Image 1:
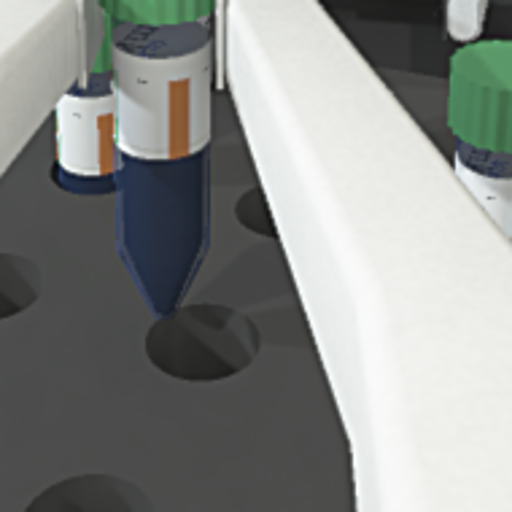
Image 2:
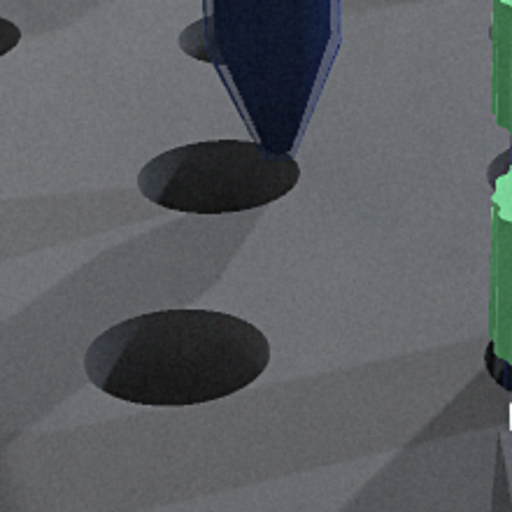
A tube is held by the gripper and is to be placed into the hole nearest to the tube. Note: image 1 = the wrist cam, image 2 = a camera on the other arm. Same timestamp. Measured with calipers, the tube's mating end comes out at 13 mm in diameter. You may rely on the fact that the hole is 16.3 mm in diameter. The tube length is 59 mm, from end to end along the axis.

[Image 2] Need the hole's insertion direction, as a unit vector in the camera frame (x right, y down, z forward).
[0.07, 0.80, 0.59]
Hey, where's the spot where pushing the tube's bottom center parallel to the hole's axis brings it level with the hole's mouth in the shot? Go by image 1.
[164, 328]
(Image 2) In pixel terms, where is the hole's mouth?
[218, 175]
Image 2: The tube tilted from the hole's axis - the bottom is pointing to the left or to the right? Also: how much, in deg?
right, 0.4°
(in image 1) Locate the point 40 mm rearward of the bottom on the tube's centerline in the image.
[161, 60]
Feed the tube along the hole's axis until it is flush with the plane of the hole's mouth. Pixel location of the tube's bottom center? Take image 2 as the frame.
[279, 178]
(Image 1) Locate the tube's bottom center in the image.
[164, 313]
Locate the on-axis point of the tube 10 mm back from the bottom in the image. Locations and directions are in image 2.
[274, 60]
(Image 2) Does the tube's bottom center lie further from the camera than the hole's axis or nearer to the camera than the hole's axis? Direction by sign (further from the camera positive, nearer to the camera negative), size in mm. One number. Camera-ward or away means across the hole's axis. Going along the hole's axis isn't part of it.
-1.3
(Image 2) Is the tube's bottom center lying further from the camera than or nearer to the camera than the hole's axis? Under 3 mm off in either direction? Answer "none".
none
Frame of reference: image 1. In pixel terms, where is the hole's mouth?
[202, 340]
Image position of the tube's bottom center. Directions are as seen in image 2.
[278, 155]
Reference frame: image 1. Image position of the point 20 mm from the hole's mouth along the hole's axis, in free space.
[201, 218]
